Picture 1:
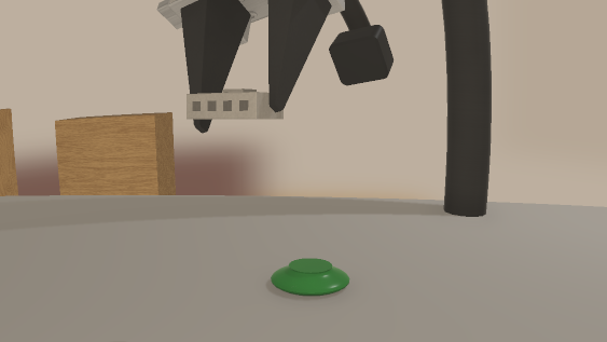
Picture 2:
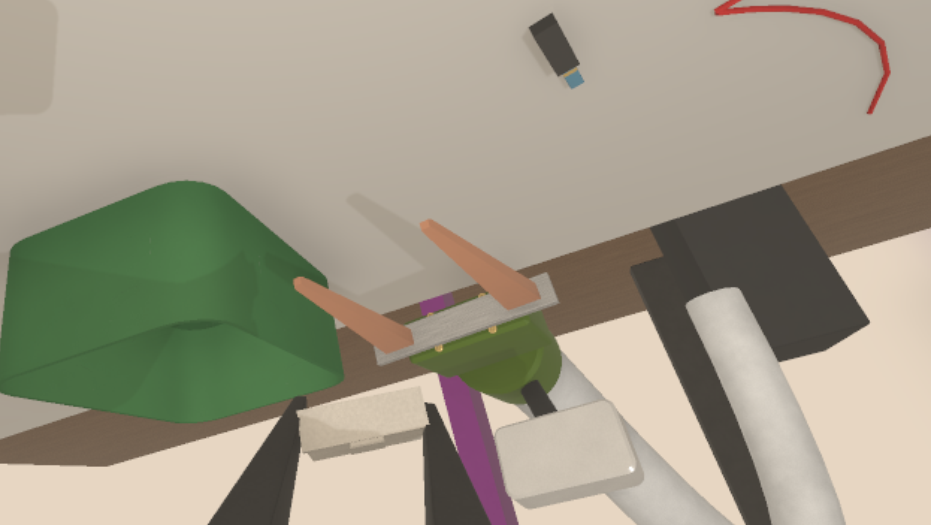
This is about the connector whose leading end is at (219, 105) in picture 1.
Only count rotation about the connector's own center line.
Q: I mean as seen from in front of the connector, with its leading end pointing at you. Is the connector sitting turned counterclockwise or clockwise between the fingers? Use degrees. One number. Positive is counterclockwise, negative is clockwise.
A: -14
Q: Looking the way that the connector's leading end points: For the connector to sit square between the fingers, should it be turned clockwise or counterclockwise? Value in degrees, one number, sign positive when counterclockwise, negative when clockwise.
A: -14
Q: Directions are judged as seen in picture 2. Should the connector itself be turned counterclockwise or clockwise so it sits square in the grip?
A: Clockwise
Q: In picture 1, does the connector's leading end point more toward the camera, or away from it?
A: Toward
